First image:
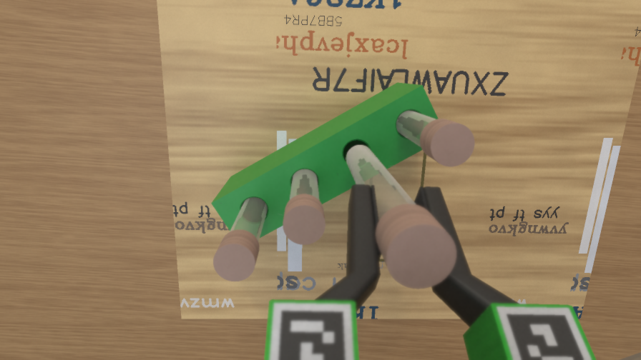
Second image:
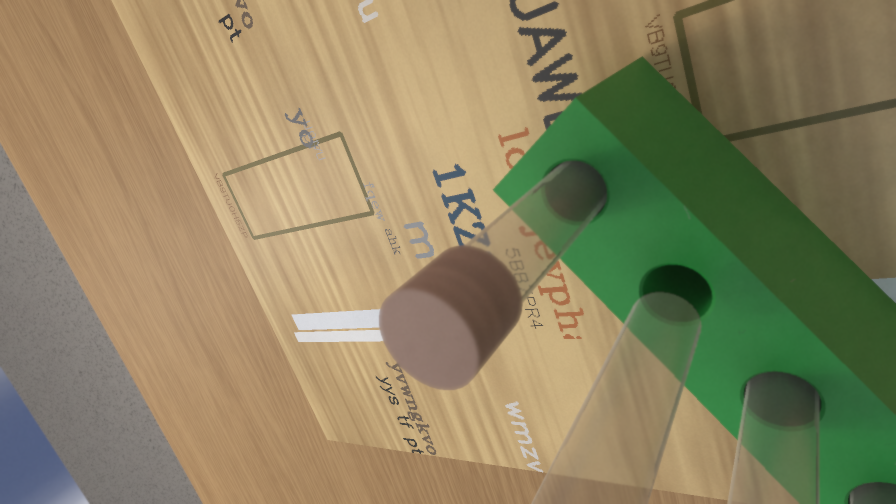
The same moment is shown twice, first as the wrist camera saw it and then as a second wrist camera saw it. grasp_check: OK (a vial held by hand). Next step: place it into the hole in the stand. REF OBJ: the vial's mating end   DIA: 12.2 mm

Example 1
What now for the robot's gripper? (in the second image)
It's lined up and straight, so slide it straight in.
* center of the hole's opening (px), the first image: (356, 153)
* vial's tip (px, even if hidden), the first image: (359, 157)
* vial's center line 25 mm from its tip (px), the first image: (367, 171)
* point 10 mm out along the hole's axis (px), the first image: (359, 158)
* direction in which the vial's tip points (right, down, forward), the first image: [-0.04, -0.26, 0.96]
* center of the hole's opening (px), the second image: (675, 295)
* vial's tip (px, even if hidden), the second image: (666, 319)
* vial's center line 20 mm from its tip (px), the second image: (639, 385)
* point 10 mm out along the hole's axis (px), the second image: (664, 321)
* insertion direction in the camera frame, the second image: [0.51, -0.42, 0.75]
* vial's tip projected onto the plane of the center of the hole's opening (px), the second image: (675, 295)
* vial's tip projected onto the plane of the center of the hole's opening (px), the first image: (356, 153)

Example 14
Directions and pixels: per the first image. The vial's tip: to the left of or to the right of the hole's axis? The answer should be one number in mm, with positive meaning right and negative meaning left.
0.0
